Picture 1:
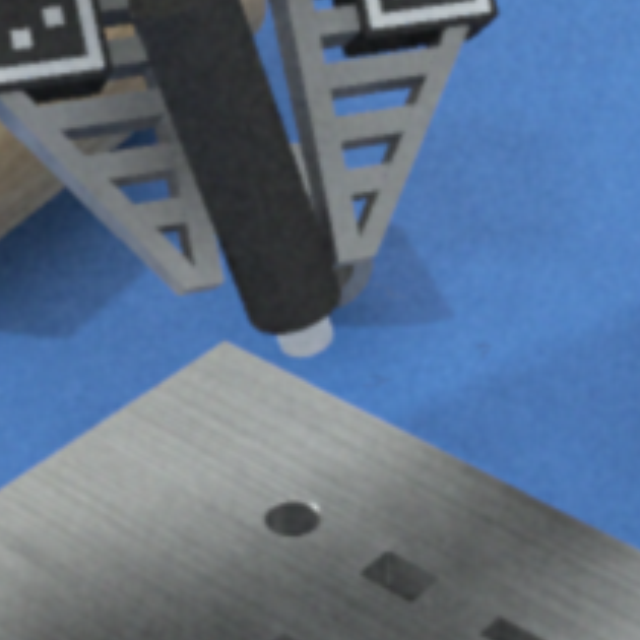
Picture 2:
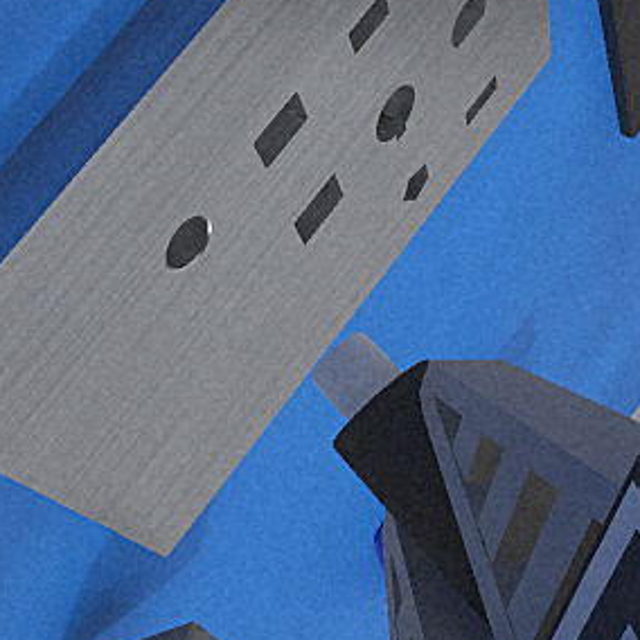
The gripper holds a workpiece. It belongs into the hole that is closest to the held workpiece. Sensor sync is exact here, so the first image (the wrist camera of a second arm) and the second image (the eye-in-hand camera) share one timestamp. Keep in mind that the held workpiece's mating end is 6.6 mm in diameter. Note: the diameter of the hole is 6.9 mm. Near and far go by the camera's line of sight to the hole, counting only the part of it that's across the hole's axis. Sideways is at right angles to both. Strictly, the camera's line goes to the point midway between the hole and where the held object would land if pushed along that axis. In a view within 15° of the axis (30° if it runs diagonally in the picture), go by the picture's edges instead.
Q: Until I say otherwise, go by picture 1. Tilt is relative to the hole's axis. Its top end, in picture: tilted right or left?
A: left
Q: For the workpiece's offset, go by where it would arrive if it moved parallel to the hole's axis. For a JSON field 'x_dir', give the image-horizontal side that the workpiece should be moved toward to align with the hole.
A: left
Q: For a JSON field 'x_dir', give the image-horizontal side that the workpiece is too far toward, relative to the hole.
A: right
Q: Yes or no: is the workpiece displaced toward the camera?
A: No
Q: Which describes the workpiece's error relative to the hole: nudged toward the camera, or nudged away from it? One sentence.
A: It's nudged away from the camera.
